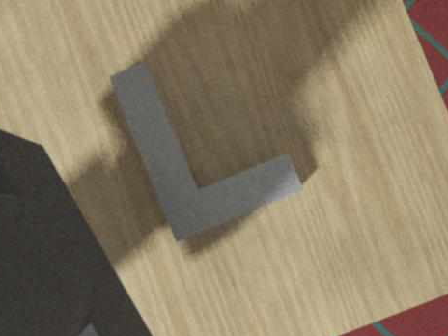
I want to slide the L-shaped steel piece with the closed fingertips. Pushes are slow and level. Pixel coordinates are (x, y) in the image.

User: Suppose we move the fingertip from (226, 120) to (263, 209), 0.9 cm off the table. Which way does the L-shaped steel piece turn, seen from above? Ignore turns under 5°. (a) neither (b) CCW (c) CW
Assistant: c

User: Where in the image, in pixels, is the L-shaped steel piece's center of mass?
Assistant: (192, 165)

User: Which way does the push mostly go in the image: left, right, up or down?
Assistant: down
